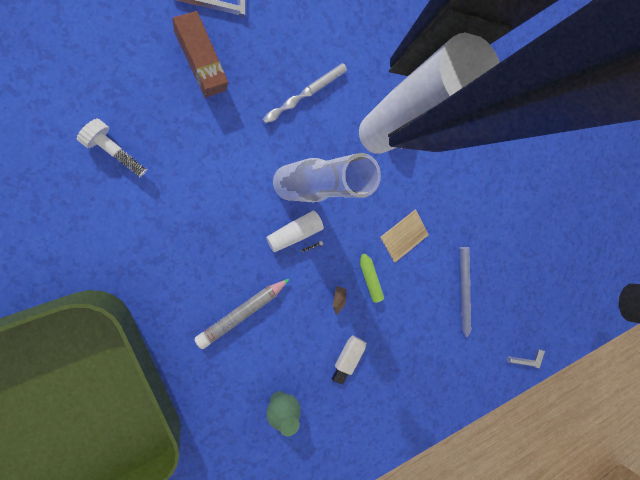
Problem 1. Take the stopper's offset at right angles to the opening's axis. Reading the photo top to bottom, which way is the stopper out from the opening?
Toward the top
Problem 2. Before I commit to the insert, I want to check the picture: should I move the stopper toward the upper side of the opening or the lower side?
Move it toward the lower side in the picture.
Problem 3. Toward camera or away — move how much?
11.4 mm away from the camera.
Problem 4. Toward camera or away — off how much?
11.4 mm toward the camera.
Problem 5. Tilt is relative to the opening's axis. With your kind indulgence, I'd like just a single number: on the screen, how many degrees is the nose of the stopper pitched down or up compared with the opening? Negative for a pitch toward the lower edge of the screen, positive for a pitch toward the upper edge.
-8°
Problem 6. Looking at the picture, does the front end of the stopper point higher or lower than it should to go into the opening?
lower
